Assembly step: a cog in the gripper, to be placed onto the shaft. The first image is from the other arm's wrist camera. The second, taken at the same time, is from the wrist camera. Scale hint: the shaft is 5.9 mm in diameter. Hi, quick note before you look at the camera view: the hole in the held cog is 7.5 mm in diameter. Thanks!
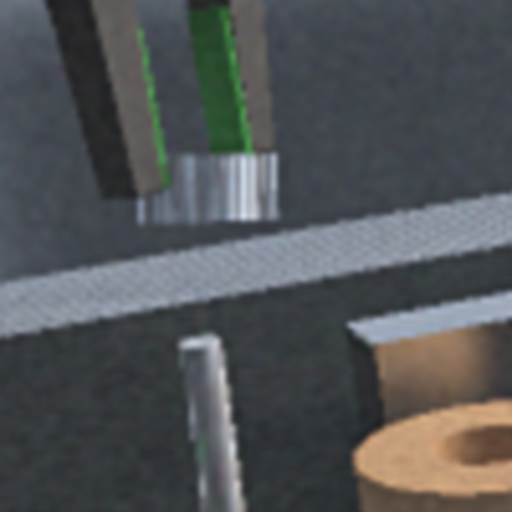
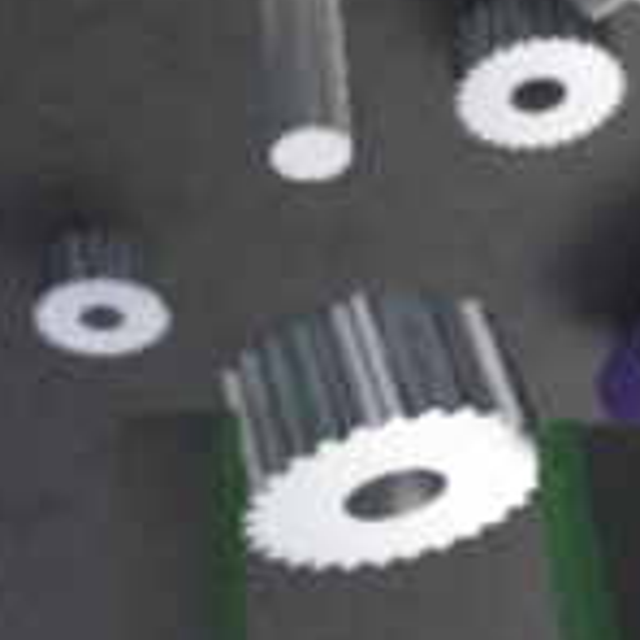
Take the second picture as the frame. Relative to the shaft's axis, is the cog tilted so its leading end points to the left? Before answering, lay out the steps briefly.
Leading end at (358, 375)
10 mm back along its center line: (399, 504)
If it were straight, that would be at (369, 506)
The difference has a component of 29.6 px to the right
At about 15.32 px/mm, that's 29.6 / 15.32 = 1.9 mm
Its back end leans asin(1.9 / 10) = 11° that way, so its leading end points to the left
Answer: Yes
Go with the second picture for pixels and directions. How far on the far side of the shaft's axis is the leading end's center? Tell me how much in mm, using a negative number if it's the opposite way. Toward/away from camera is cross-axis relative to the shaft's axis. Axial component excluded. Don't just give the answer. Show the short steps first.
The second picture: leading end at (358, 375), shaft at (311, 154)
The first picture: leading end at (207, 219), shaft at (200, 341)
Let g be the gap along the axis, d the offset away from the second picture's camera, and s the offset to the right in the second picture
s ≈ 2.1 mm
In the second picture it looks 15.6 mm out along the axis: 0.78 g + 0.63 d - 0.01 s = 15.6
In the first picture it looks 17.3 mm out along the axis: 0.97 g - 0.12 d + 0.22 s = 17.3
Solving: g = 17.7 mm, d = 2.9 mm
Answer: 2.9
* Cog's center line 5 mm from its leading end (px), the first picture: (207, 185)
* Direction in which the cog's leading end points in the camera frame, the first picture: [0.02, 0.99, -0.14]
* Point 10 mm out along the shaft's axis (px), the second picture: (319, 262)
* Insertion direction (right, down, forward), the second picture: [0.03, -0.77, 0.63]
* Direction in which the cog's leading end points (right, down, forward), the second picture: [-0.17, -0.76, 0.63]
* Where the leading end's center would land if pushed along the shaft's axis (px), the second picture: (341, 176)
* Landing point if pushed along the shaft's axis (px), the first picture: (223, 337)
